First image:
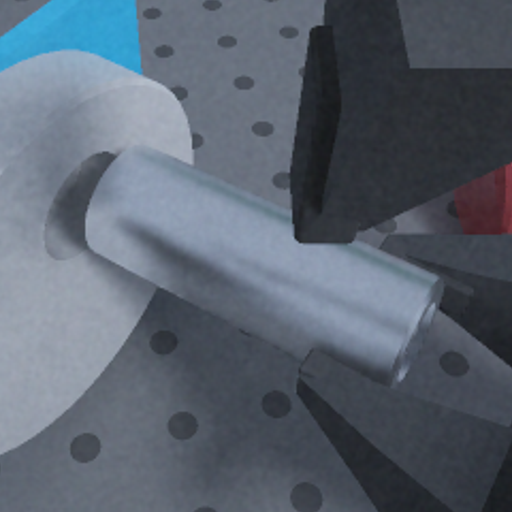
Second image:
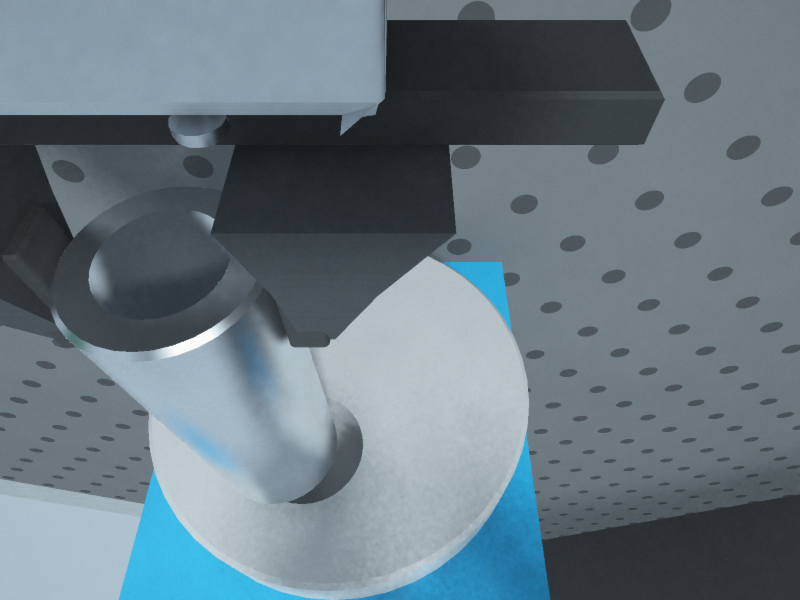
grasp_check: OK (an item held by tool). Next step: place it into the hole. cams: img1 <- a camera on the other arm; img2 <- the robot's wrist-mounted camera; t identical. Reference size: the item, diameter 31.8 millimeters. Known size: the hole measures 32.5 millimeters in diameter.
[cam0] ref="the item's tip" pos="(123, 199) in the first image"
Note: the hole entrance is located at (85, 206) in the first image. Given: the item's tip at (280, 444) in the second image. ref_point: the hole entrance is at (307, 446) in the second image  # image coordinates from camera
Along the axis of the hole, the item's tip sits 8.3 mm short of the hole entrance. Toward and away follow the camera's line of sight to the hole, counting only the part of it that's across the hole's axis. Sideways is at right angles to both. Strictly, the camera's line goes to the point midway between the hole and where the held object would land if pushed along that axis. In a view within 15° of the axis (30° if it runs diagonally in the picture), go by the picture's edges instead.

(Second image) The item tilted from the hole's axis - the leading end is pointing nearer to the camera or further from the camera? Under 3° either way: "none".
none
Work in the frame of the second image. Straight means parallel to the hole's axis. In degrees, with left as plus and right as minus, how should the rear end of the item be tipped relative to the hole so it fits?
-2°
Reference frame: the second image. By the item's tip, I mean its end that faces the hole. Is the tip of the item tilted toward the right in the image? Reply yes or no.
yes
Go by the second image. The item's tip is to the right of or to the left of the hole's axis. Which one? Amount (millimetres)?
6.6 mm left
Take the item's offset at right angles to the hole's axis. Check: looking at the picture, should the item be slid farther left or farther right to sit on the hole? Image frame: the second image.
Farther right
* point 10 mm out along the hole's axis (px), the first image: (114, 222)
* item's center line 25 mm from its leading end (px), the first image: (201, 237)
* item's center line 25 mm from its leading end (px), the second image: (258, 410)
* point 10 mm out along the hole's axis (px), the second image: (302, 434)
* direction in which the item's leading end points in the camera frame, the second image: [0.02, 0.55, 0.84]
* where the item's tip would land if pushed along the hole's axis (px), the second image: (285, 454)
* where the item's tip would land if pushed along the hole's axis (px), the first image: (99, 186)
